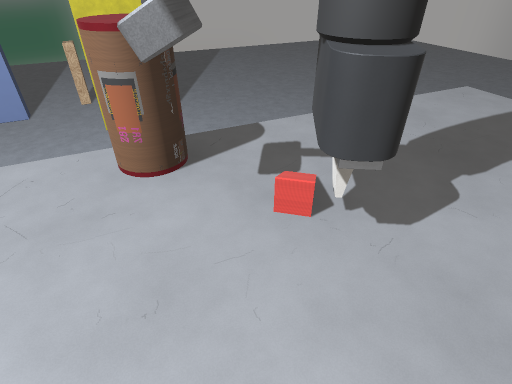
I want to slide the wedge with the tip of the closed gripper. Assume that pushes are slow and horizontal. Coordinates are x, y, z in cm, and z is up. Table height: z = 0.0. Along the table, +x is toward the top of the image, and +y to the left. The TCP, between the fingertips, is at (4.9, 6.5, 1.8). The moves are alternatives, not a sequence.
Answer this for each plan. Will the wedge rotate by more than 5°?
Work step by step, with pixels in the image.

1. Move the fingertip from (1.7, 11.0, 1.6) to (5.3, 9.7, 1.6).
Center of mass: (296, 187)
Path: (276, 221) to (292, 190)
The line of the push goes through the center of mass.
That leaves almost no lever to turn it.
Answer: No.

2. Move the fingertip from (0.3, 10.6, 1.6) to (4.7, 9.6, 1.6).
Center of mass: (296, 187)
Path: (284, 236) to (293, 195)
The line of the push goes through the center of mass.
That leaves almost no lever to turn it.
Answer: No.
